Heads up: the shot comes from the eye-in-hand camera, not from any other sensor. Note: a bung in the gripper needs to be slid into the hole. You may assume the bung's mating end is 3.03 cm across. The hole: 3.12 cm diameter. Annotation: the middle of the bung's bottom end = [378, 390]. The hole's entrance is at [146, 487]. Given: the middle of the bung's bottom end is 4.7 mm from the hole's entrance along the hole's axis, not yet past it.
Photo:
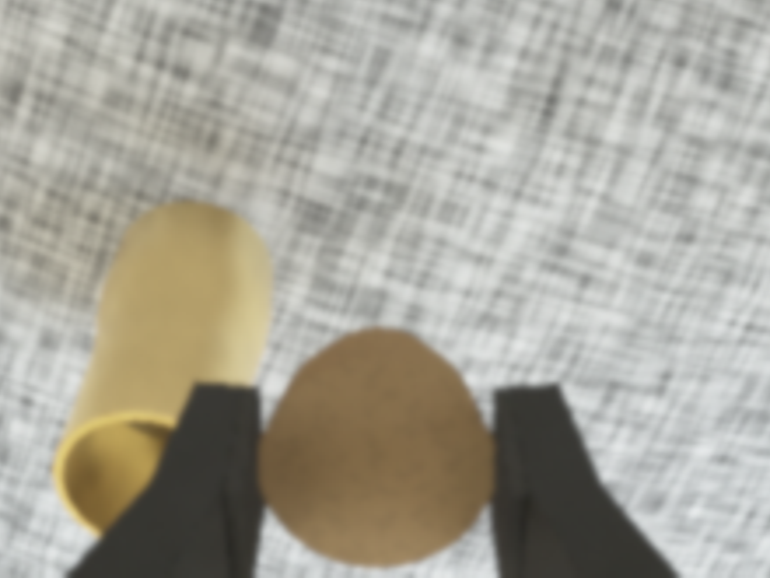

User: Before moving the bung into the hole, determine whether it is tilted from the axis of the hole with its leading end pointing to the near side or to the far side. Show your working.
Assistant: Leading end at [378, 390]
30 mm back along its center line: [377, 448]
If it were straight, that would be at [390, 493]
The difference has a component of 40.9 px to the near side
At about 5.34 px/mm, that's 40.9 / 5.34 = 7.7 mm
Its rear end leans asin(7.7 / 30) = 15° that way, so its leading end points to the far side
=> Far side
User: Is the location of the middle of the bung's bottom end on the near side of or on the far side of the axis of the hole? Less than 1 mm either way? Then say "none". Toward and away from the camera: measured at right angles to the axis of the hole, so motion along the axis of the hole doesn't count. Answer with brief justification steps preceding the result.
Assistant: Leading end at [378, 390], hole at [146, 487]
Gap along the axis ≈ 4.7 mm
Pushed straight in, it lands at [376, 376]
Its miss has a component of 129.9 px to the near side
Scale that way ≈ 4.45 px/mm
Offset = 129.9 / 4.45 = 29.2 mm
=> Near side
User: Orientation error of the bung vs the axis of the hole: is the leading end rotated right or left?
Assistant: Right
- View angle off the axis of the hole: 38°
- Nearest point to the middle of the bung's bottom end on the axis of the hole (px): [143, 502]
